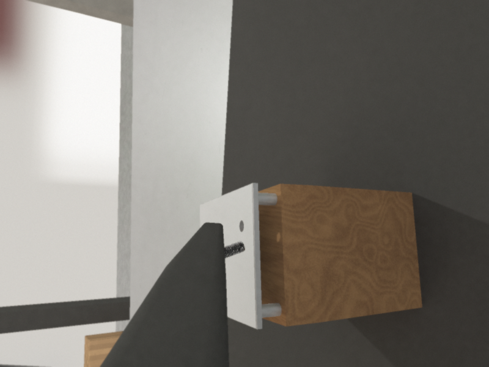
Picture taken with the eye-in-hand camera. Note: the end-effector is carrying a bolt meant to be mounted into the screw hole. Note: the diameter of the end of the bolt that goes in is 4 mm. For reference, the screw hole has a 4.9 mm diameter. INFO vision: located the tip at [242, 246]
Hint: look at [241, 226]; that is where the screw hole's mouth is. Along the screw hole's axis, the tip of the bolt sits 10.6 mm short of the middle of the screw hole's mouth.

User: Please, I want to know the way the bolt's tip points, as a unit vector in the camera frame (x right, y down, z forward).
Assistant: [0.86, -0.25, 0.44]

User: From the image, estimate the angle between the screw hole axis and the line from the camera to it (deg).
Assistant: 67.4°

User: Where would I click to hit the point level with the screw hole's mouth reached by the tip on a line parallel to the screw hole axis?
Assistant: [269, 245]

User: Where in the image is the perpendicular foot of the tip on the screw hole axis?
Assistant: [217, 226]

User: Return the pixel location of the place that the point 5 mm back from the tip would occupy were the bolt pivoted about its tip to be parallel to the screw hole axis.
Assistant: [228, 246]

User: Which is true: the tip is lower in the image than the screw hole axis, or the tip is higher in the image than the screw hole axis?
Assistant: Lower

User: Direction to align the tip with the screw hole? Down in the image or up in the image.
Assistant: Up

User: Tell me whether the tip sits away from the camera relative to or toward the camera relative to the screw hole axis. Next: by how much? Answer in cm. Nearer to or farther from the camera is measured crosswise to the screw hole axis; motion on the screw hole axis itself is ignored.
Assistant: Toward, 2.60 cm

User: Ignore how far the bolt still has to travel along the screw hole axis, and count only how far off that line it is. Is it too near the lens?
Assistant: Yes

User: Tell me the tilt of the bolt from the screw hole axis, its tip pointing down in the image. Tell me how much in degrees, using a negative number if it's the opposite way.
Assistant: -16.7

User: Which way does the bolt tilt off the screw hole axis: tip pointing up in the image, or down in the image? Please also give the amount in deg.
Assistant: Up, 16.7°
